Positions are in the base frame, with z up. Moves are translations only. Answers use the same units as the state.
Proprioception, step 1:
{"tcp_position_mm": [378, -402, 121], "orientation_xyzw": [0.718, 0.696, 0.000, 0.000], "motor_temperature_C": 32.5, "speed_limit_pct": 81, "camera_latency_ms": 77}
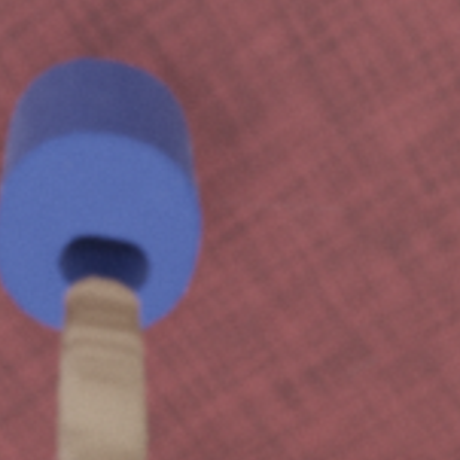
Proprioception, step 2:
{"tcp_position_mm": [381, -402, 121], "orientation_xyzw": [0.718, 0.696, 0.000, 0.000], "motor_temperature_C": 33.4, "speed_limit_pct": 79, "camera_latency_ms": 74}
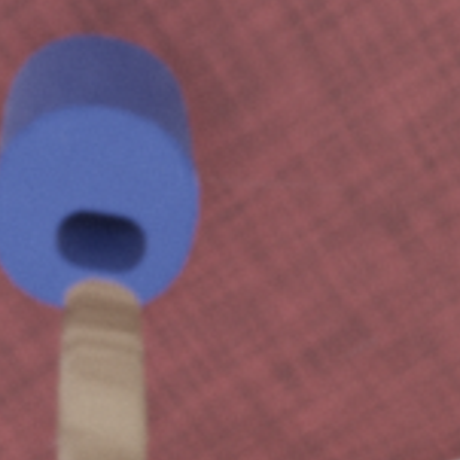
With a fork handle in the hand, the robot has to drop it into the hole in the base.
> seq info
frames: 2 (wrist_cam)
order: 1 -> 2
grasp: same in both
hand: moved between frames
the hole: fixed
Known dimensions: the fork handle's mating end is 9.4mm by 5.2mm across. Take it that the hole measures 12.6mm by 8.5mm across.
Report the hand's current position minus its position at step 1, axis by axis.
[3, 0, 0]
